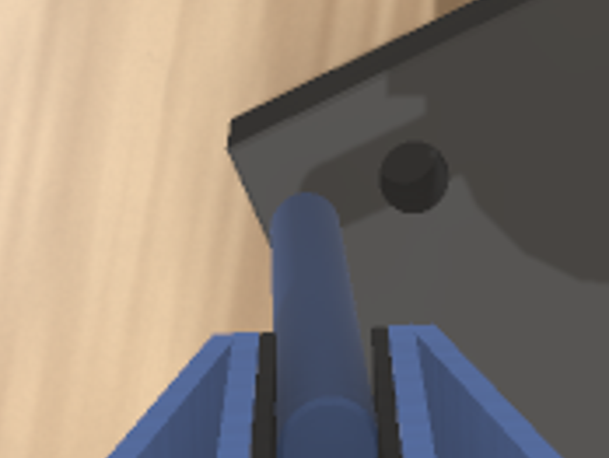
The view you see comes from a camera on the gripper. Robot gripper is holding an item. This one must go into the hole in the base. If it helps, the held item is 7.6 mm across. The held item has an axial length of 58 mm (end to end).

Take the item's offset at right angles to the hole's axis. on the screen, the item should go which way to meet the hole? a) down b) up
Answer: b
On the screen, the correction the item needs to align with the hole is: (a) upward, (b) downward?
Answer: (a) upward
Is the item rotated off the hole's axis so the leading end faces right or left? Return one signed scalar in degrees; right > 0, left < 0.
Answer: -0.7
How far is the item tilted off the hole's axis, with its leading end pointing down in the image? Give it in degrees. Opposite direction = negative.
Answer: -0.4
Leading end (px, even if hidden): (305, 227)
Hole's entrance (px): (414, 177)
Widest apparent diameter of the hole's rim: 73 px
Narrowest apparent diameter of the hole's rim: 69 px
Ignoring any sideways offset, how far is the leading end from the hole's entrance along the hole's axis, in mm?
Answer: Can't tell exactly when looking along the axis: roughly 2 to 22 mm. A look from the side would help.
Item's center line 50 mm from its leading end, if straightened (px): (316, 407)
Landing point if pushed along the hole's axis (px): (303, 209)
